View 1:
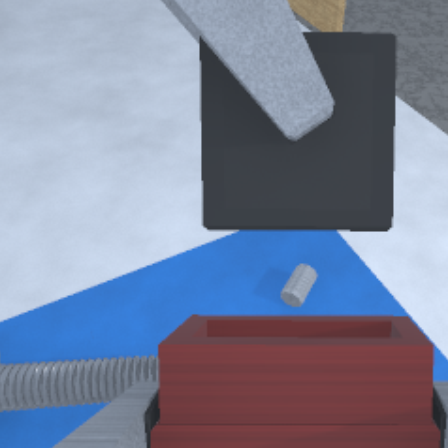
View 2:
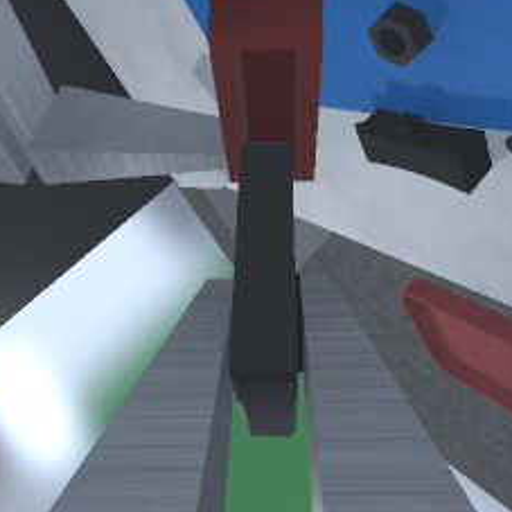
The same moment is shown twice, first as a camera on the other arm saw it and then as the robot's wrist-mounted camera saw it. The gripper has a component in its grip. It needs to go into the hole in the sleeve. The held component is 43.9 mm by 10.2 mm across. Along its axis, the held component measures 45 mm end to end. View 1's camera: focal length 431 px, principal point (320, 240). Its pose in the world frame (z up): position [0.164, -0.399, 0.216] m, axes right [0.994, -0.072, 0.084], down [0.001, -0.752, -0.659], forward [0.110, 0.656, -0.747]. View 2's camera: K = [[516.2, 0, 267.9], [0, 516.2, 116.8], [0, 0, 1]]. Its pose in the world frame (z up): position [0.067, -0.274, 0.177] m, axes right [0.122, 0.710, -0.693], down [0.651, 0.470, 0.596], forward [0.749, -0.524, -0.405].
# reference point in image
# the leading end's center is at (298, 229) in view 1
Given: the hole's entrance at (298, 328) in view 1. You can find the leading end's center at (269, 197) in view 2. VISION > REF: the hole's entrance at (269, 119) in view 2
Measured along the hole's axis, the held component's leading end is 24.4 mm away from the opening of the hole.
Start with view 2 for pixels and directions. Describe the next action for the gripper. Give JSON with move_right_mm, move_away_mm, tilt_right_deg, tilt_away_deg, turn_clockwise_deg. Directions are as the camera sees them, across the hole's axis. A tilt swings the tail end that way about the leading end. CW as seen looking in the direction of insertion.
{"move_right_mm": 0.0, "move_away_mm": 0.2, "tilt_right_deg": 0, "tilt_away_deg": 0, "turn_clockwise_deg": 0}
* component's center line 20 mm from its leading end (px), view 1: (298, 146)
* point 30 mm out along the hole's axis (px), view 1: (299, 206)
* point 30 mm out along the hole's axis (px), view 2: (269, 219)
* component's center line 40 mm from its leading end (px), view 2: (268, 383)
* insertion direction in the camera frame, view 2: [0.00, -0.75, 0.66]
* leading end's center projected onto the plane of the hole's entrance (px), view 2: (269, 118)
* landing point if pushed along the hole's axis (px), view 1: (298, 328)

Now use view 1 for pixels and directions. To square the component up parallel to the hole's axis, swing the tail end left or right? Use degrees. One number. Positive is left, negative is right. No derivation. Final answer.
-0.2
